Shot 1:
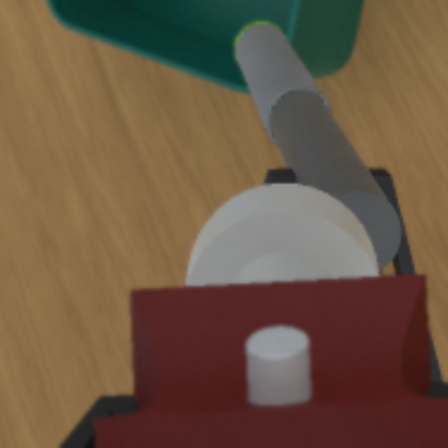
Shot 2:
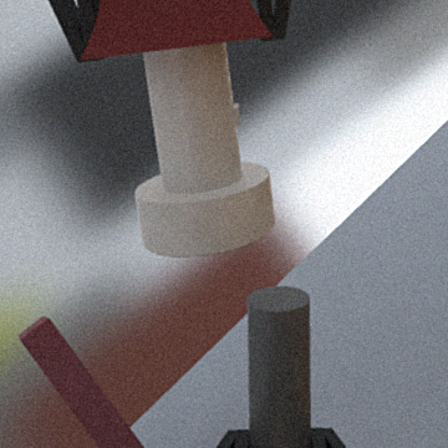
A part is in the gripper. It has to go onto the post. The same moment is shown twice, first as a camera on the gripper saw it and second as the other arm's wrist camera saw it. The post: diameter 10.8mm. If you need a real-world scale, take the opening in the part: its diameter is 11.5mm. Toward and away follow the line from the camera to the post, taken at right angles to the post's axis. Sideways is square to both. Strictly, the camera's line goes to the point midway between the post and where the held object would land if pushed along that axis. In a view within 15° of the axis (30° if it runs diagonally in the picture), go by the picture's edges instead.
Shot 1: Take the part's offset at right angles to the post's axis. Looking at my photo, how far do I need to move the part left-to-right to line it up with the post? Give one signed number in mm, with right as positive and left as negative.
+10.8 mm
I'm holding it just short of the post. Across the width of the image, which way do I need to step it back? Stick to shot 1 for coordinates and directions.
To the right.
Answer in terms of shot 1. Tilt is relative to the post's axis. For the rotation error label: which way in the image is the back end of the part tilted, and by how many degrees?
Left, 7°
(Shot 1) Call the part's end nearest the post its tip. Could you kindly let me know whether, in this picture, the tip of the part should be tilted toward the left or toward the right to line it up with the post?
The tip should be tilted toward the left.
